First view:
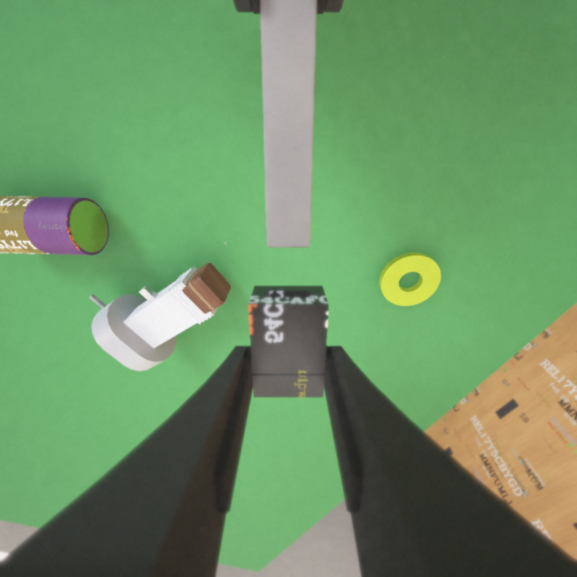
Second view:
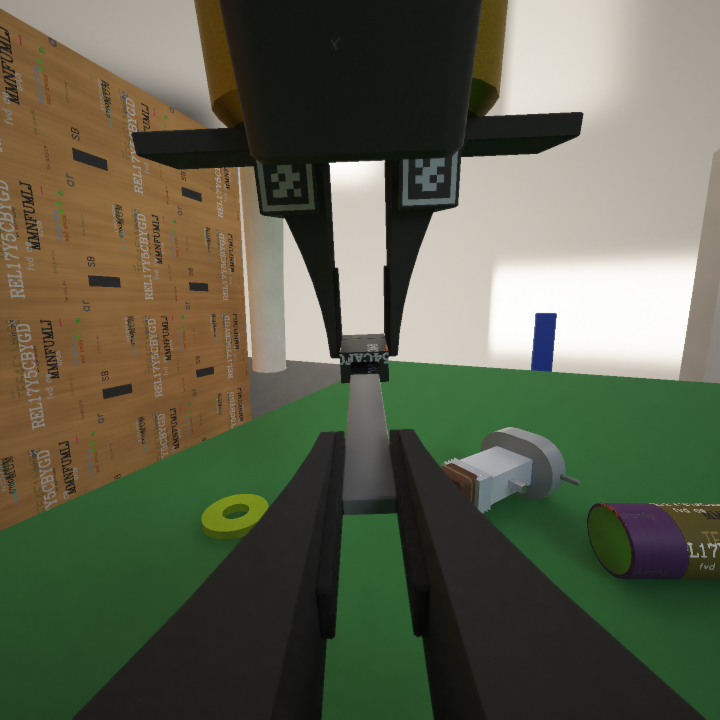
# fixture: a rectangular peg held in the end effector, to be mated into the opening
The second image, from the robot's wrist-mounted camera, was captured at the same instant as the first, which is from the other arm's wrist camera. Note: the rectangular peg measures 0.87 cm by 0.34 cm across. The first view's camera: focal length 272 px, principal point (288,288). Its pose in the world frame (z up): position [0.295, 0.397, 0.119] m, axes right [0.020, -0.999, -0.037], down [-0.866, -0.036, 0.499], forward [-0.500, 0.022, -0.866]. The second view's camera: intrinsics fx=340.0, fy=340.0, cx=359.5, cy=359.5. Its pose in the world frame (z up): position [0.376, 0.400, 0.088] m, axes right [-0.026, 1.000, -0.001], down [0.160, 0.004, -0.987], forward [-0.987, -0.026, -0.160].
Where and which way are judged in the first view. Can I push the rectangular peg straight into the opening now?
Yes. It's lined up and straight, so slide it straight in.
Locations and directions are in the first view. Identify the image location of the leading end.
(288,246)
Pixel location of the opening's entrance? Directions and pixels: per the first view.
(288,294)
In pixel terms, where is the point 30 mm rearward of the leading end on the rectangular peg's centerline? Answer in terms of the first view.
(288,68)
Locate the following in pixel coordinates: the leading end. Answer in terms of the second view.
(364,379)
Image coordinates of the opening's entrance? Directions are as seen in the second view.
(364,367)
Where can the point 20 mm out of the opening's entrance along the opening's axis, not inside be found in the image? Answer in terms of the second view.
(365,391)
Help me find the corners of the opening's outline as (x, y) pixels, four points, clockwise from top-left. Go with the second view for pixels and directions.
(350,362), (378,361), (378,372), (350,373)
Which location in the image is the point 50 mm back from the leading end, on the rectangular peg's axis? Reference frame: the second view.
(368,490)
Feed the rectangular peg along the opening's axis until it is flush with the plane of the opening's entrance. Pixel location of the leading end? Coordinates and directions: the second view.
(364,367)
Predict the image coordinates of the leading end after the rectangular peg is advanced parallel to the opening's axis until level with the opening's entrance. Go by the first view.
(288,294)
